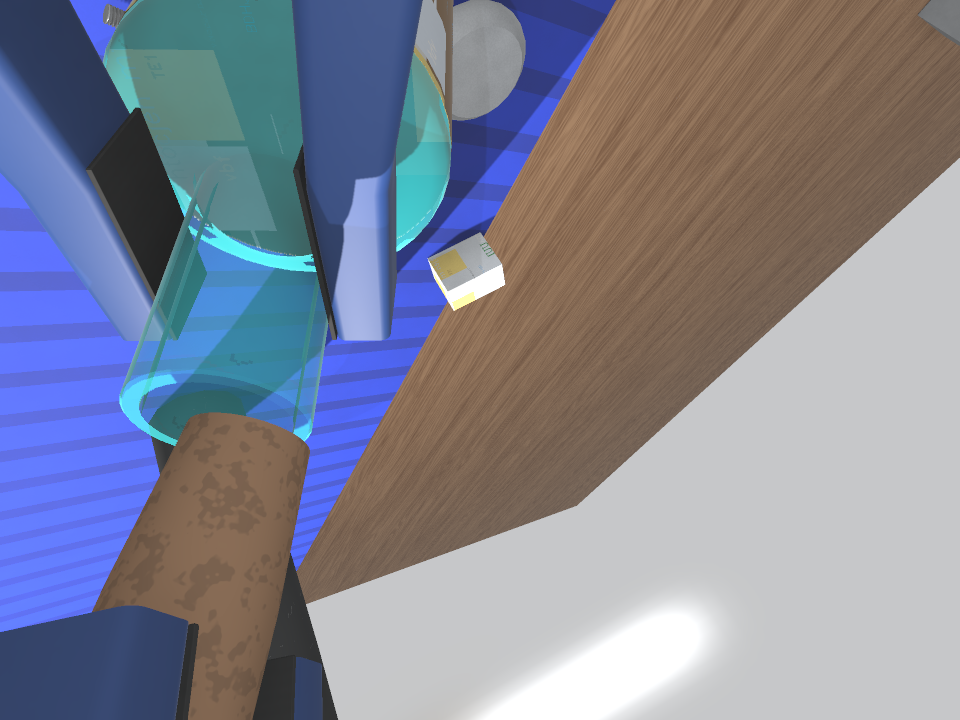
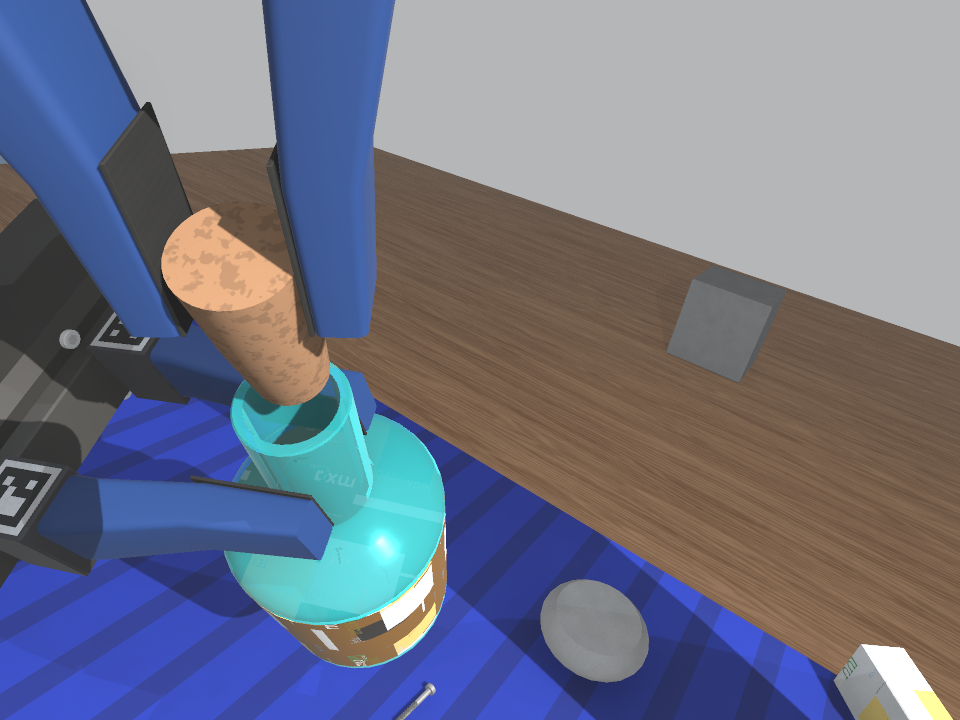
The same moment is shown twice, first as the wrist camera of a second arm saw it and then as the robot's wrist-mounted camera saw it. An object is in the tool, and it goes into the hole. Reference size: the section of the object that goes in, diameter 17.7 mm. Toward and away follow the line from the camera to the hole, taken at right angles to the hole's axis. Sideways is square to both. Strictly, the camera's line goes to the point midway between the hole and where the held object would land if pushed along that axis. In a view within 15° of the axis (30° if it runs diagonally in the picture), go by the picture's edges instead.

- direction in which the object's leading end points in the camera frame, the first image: [0.12, -0.85, 0.51]
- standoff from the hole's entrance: 3.4 mm
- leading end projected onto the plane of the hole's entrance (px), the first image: (255, 415)
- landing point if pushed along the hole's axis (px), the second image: (295, 380)
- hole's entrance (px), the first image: (219, 420)
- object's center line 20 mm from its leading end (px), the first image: (191, 611)
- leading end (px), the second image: (291, 370)
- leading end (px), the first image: (250, 439)
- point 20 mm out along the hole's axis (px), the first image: (178, 581)
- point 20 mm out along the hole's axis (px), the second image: (265, 340)

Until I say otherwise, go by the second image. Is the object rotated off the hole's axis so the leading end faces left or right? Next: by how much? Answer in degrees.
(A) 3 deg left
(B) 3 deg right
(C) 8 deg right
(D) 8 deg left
B

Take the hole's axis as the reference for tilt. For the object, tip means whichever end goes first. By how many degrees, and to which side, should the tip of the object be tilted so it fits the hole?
3° to the left

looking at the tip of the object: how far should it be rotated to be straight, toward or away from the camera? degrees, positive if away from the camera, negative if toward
-8°

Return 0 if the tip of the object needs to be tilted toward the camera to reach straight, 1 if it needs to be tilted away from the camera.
0

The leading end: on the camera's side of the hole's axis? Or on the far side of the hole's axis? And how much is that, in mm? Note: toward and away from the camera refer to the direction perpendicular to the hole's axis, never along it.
far side, 4.6 mm

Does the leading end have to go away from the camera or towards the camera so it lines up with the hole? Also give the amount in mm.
towards, 4.6 mm
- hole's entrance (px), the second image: (291, 401)

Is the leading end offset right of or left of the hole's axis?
right

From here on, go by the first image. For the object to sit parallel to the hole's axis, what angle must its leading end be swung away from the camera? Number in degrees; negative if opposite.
+6

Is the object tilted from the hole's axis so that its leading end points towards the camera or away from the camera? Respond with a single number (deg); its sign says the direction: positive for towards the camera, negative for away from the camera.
+6
